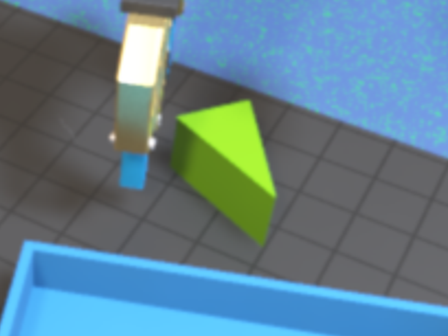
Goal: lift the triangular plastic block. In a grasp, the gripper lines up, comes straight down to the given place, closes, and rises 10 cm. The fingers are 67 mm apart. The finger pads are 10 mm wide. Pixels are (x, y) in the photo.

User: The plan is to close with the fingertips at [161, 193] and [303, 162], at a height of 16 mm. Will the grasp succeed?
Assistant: Yes.
